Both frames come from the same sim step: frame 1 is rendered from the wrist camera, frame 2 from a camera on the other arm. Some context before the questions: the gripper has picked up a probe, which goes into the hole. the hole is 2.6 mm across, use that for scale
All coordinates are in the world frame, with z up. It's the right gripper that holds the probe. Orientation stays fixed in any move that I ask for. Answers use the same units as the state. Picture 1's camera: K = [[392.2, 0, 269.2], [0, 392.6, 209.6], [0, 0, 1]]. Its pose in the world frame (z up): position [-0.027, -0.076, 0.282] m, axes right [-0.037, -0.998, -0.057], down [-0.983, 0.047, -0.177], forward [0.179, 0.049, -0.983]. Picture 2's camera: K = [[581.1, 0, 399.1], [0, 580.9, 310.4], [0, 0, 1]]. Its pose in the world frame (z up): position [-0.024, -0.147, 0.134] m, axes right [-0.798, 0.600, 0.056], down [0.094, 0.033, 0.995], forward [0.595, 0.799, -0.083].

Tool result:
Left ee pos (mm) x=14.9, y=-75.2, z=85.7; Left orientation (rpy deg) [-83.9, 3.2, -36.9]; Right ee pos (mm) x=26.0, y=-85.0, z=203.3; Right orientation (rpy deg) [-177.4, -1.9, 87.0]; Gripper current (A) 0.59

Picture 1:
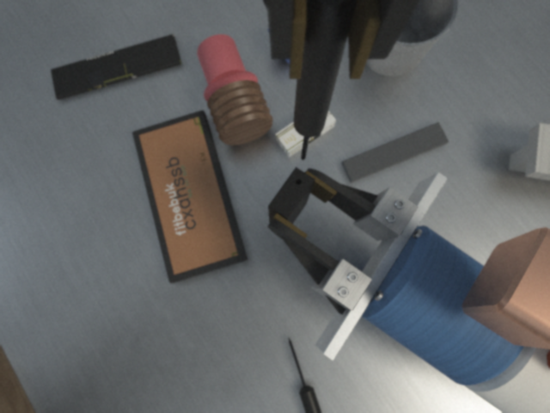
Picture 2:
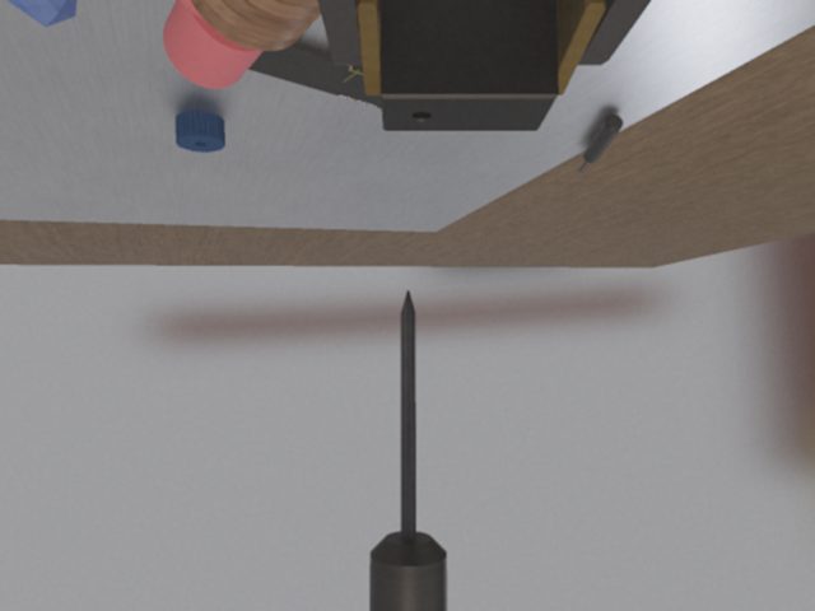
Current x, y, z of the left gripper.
x=14.9, y=-75.2, z=85.7
